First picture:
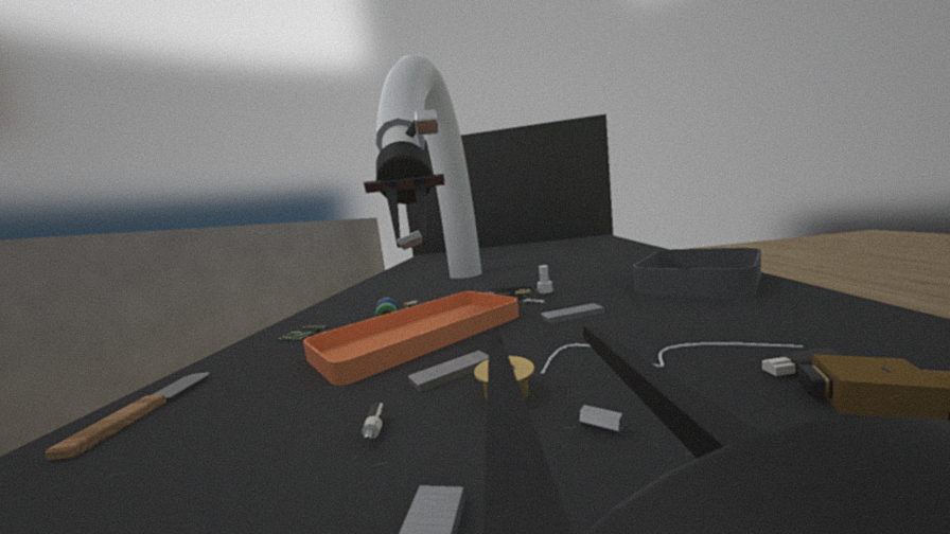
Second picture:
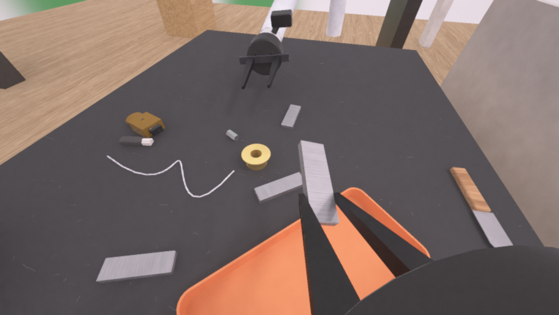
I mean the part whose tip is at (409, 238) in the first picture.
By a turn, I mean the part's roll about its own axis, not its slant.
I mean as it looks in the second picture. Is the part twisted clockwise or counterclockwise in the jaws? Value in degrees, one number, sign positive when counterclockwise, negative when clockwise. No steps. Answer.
-16

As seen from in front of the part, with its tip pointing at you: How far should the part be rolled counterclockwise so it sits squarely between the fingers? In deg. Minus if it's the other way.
-16
